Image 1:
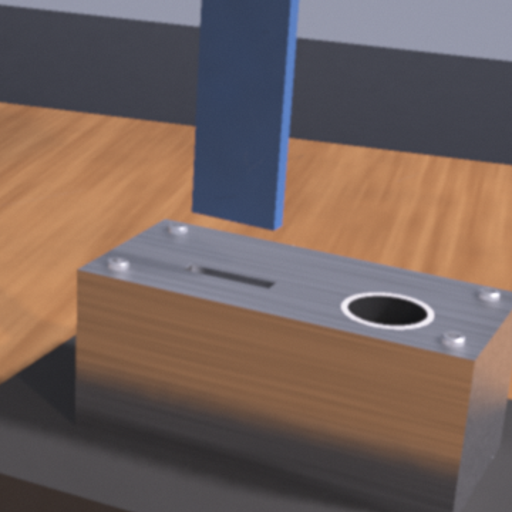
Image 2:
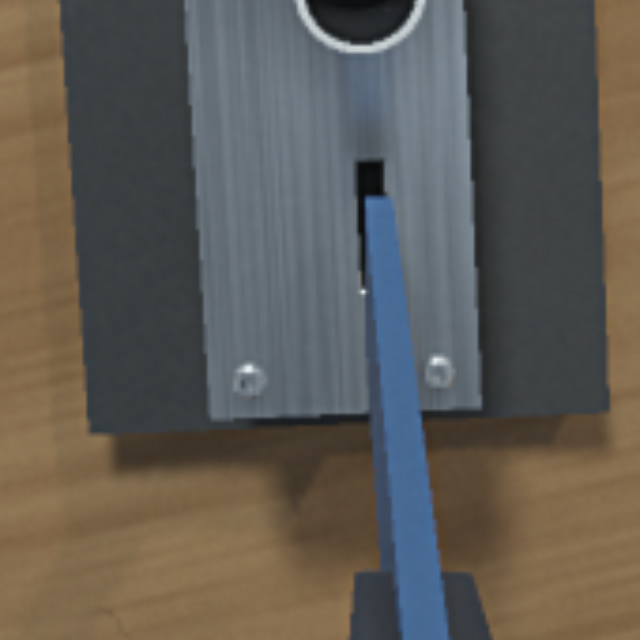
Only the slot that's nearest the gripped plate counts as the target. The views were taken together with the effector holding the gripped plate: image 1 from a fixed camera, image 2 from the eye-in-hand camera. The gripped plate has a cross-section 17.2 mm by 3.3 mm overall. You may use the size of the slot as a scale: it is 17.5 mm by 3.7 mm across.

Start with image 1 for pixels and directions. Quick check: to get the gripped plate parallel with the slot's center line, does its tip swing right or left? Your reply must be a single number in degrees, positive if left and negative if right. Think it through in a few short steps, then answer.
Tip at x=236, y=219
30 mm back along its center line: x=246, y=57
If it were straight, that would be at x=246, y=57
The difference has a component of 0.3 px left
At about 5.69 px/mm, that's 0.3 / 5.69 = 0.1 mm
Its tail end leans asin(0.1 / 30) = 0° that way
=> 0

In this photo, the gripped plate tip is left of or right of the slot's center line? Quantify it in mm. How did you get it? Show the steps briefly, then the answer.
Tip at x=236, y=219, slot at x=229, y=275
Gap along the axis ≈ 11.3 mm
Pushed straight in, it lands at x=232, y=276
Its miss has a component of 3.4 px right
Scale that way ≈ 5.31 px/mm
Offset = 3.4 / 5.31 = 0.6 mm
=> 0.6 mm right

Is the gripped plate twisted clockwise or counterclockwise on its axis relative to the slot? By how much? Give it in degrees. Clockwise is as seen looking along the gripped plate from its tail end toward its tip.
3° clockwise

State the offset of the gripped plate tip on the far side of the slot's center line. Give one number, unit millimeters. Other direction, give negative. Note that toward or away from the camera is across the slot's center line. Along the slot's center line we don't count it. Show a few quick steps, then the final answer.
Image 1: tip at x=236, y=219, slot at x=229, y=275
Image 2: tip at x=378, y=264, slot at x=372, y=226
Let g be the gap along the axis, d the offset away from image 1's camera, and s the offset to the right in image 1
s ≈ 0.6 mm
In image 1 it looks 10.4 mm out along the axis: 0.93 g + 0.36 d = 10.4
In image 2 it looks 0.3 mm across the axis (right is positive): -0.93 d - 0.37 s = 0.3
Solving: g = 11.4 mm, d = -0.6 mm
=> -0.6

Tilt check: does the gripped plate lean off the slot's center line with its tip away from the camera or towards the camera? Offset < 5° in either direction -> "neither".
neither

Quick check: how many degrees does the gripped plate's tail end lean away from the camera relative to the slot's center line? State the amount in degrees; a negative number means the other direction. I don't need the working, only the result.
0

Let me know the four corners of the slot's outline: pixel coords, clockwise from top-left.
x=183, y=269, x=191, y=263, x=275, y=281, x=268, y=288

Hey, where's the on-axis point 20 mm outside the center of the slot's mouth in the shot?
x=235, y=173

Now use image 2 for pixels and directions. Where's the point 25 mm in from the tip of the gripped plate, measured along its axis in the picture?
x=390, y=386

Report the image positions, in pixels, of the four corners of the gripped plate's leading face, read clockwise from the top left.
x=365, y=196, x=392, y=196, x=391, y=332, x=364, y=332

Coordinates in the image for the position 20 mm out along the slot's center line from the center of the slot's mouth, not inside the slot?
x=379, y=310

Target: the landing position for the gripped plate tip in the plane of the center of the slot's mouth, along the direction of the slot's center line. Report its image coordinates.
x=374, y=220
